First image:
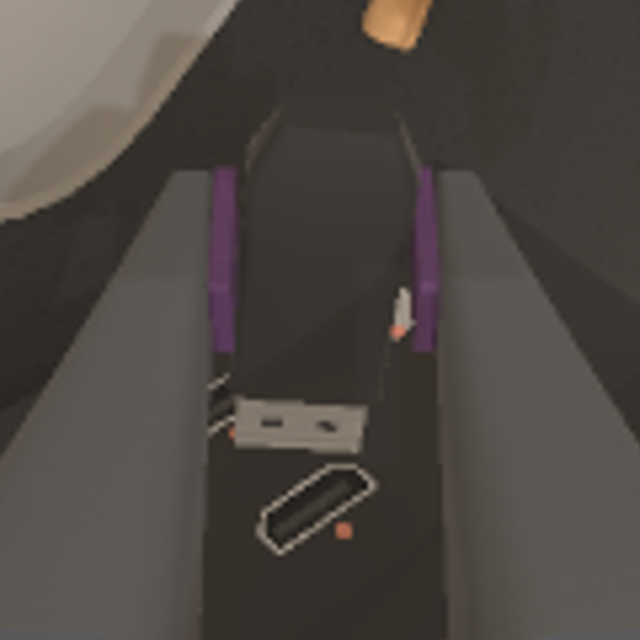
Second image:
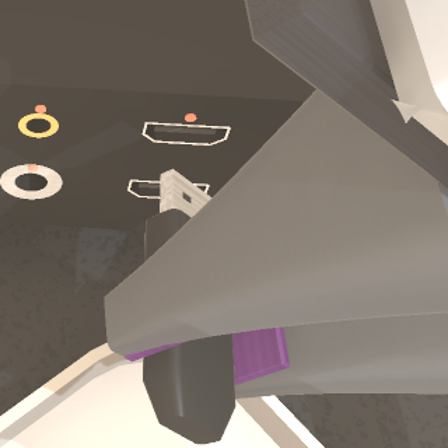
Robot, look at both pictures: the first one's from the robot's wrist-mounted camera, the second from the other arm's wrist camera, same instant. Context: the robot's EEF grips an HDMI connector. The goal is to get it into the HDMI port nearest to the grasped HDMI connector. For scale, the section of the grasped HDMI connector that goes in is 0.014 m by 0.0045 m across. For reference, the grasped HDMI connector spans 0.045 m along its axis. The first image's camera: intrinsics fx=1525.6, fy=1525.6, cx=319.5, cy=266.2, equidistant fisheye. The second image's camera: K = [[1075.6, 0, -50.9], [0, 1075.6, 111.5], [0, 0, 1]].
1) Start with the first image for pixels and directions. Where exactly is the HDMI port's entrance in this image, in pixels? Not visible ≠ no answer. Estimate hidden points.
(312, 504)

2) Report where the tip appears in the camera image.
(296, 434)

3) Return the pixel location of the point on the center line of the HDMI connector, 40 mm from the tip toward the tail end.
(334, 158)

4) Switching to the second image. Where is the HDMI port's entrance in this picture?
(185, 134)

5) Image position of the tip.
(187, 190)

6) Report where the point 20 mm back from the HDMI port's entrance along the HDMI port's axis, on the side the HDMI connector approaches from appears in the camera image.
(192, 227)

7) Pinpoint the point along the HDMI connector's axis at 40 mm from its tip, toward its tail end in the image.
(189, 399)

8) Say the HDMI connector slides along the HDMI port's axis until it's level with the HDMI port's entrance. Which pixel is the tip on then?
(183, 144)

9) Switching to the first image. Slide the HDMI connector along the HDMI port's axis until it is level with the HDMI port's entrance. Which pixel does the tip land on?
(293, 489)

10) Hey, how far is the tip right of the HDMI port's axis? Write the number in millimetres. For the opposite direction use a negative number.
-2

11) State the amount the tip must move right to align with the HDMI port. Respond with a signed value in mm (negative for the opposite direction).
2

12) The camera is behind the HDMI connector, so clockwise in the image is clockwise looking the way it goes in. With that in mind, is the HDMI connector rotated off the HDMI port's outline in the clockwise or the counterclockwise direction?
It's rotated off in the clockwise direction.

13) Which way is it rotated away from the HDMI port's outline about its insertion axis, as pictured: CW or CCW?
CW

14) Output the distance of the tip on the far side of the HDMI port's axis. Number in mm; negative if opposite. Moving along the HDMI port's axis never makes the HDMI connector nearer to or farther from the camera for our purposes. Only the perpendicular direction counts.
2

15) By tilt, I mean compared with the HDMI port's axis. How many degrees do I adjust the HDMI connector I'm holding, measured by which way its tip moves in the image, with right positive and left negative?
3°

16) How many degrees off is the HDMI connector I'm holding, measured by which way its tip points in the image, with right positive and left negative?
-3°

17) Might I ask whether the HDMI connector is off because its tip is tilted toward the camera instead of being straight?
Yes
